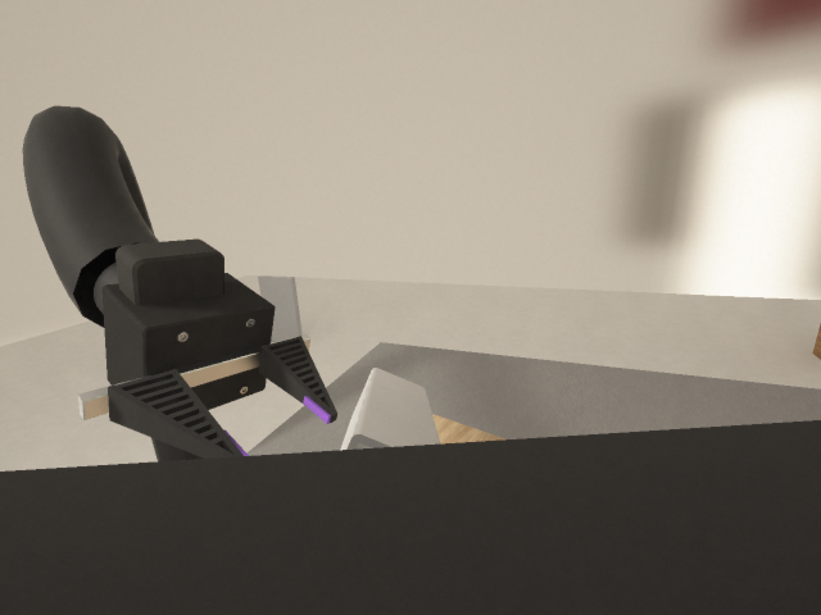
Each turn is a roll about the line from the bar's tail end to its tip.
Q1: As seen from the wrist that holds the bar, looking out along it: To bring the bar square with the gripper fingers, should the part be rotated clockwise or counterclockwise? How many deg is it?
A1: 27° counterclockwise
